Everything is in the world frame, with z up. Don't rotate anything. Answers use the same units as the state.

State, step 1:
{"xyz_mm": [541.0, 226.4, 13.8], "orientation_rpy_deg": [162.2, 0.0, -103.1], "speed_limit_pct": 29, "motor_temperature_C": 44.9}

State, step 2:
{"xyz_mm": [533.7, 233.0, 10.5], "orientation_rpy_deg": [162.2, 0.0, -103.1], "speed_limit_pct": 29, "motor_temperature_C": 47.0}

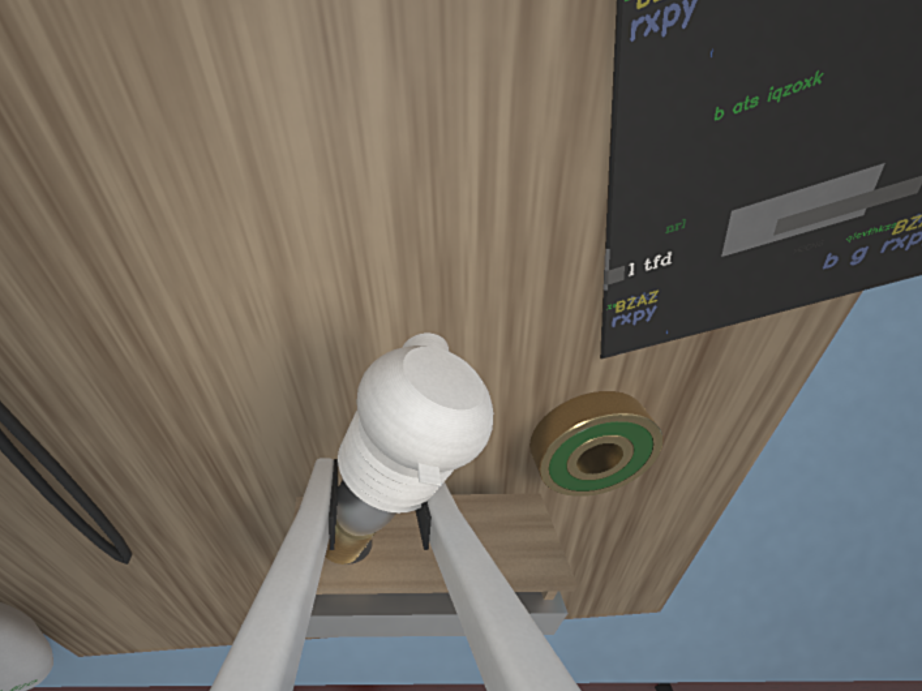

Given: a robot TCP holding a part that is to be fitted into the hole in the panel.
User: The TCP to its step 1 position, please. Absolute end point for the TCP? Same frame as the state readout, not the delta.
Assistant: [541.0, 226.4, 13.8]
